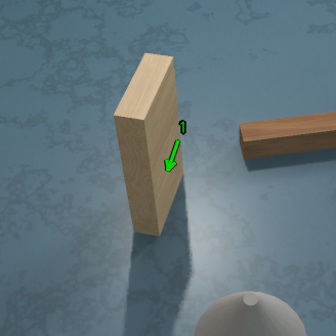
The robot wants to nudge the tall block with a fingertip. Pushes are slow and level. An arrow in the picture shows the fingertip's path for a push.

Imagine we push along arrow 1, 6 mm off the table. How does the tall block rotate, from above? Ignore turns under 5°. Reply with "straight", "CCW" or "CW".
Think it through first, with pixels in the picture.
The push goes from [177, 141] to [168, 169].
In the picture, it goes mostly down.
The center of mass is at [152, 147]. Projected to the push's height, it's at [158, 196].
The push's line passes through the center of mass.
Pushing down, through the center of mass, slides it with almost no turn.
Answer: straight
